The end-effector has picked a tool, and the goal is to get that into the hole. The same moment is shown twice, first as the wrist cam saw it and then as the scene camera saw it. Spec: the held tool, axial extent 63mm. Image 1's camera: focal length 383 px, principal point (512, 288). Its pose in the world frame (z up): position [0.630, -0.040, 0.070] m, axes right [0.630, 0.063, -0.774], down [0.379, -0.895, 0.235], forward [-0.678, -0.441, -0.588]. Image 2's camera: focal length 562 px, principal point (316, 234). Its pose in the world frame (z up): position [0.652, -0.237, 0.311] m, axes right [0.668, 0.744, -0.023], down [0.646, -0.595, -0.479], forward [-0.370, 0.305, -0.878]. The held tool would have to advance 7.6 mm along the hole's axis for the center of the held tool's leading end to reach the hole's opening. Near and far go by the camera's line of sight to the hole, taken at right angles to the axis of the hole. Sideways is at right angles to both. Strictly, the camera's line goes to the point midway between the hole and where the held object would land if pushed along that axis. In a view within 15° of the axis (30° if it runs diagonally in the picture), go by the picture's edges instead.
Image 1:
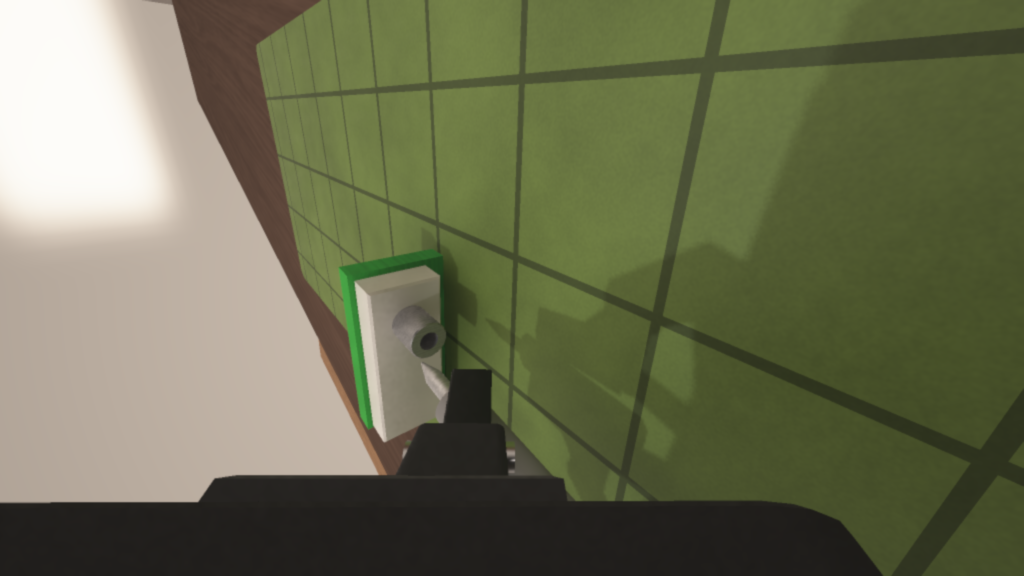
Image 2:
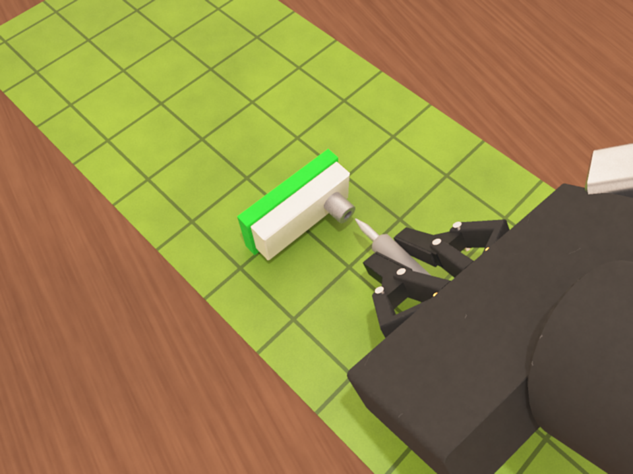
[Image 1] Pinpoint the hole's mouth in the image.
(429, 341)
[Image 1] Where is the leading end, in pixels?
(422, 362)
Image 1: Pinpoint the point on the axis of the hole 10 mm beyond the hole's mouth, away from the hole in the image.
(444, 356)
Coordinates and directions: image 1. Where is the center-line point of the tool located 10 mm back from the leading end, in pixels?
(437, 381)
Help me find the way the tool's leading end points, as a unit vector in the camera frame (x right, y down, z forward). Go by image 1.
[-0.61, -0.42, 0.68]
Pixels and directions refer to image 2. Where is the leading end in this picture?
(355, 218)
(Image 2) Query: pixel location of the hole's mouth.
(347, 215)
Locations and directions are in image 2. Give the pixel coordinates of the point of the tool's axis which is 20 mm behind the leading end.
(379, 241)
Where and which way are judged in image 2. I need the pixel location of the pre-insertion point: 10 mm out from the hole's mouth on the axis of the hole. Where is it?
(359, 225)
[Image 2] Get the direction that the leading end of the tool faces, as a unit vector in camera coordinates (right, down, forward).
[-0.64, -0.65, 0.40]
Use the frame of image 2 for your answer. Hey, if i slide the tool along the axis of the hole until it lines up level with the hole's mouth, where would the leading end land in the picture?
(346, 210)
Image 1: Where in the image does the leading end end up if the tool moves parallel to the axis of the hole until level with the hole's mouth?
(411, 350)
